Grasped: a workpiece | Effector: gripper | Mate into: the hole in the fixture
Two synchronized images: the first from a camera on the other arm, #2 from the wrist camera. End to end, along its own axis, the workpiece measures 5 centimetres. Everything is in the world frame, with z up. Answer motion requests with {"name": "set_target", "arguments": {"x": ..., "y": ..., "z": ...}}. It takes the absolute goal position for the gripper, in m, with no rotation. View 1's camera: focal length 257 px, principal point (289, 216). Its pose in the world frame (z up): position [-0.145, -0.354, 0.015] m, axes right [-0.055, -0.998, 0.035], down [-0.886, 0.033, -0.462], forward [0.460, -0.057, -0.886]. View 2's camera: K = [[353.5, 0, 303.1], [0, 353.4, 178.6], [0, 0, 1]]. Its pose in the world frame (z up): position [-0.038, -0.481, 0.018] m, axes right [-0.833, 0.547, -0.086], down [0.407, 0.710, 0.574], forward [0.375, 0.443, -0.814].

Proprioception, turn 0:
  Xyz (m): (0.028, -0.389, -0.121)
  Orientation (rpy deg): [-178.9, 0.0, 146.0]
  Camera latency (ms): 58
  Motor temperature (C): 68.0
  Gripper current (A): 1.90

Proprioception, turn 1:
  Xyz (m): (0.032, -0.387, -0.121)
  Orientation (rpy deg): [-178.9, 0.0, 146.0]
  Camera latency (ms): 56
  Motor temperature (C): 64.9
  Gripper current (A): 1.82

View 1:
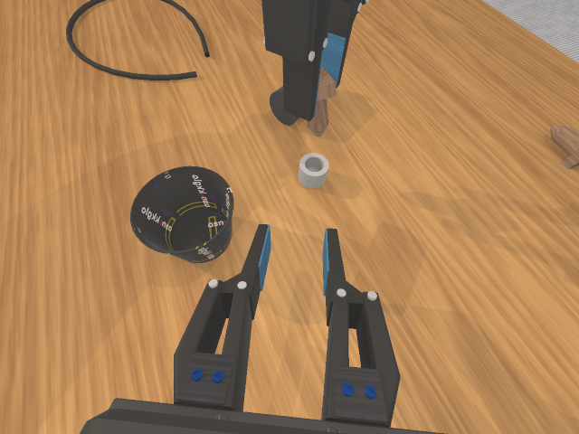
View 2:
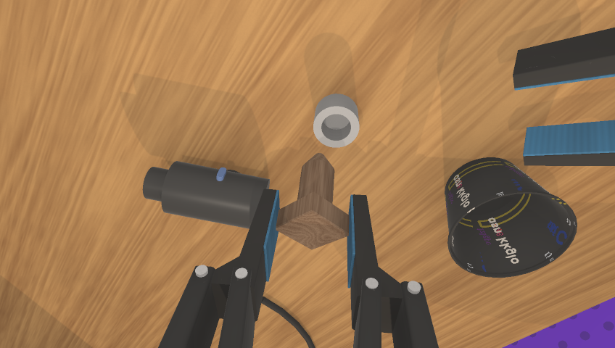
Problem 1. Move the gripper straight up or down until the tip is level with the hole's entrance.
{"name": "set_target", "arguments": {"x": 0.032, "y": -0.387, "z": -0.150}}
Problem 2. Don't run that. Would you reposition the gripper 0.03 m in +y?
{"name": "set_target", "arguments": {"x": 0.032, "y": -0.357, "z": -0.121}}
